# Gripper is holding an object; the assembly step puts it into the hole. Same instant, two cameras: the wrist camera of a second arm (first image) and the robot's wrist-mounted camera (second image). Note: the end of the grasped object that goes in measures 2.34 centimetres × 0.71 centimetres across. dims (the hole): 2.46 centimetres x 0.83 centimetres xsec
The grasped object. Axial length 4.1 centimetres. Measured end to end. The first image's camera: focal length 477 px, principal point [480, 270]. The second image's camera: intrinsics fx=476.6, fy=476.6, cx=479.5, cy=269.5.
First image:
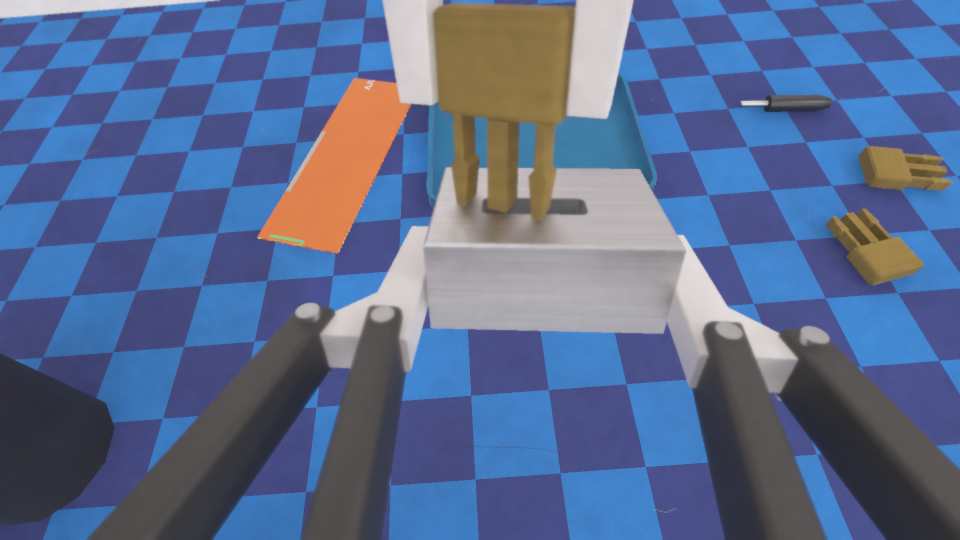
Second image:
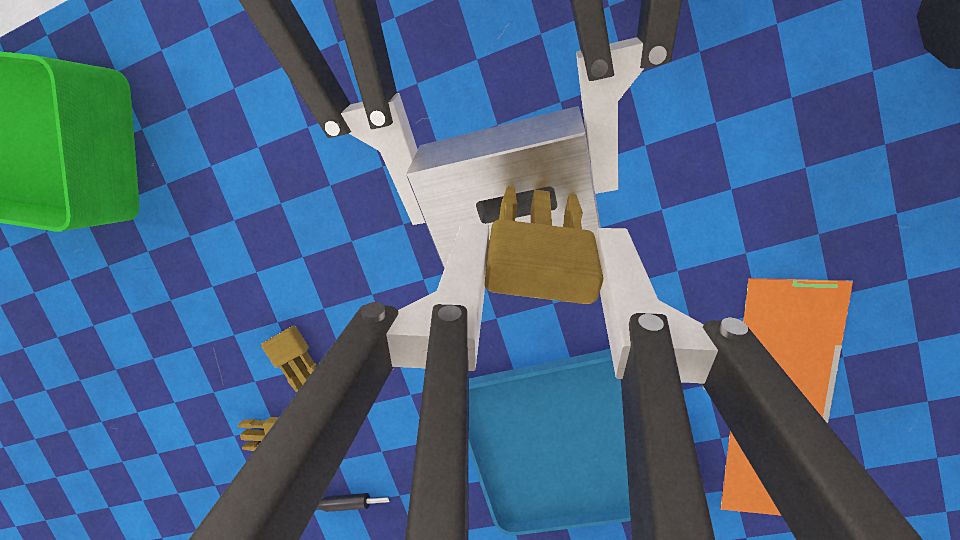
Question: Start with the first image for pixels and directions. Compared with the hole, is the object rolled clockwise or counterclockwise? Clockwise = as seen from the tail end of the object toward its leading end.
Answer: clockwise

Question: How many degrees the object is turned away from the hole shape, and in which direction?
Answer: 21.3° clockwise

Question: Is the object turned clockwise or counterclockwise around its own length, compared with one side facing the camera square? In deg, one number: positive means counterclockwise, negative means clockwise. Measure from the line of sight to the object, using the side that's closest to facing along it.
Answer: -21.6

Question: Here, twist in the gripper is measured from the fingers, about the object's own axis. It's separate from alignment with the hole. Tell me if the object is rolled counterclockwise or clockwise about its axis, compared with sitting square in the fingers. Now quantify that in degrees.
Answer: clockwise, 6.2°
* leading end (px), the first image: [502, 205]
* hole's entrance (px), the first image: [533, 206]
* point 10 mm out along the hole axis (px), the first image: [536, 166]
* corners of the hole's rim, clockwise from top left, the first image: [482, 197], [584, 198], [588, 215], [481, 213]
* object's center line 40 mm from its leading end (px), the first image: [505, 14]
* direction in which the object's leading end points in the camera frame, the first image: [0.02, 0.82, 0.57]
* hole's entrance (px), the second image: [516, 205]
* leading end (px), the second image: [539, 200]
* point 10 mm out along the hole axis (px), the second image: [515, 222]
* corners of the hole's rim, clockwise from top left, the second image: [474, 202], [553, 185], [558, 209], [481, 224]
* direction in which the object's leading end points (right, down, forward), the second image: [0.08, -0.60, 0.80]
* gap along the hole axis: 0.2 mm
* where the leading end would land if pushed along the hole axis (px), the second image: [539, 199]
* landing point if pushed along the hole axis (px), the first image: [502, 206]
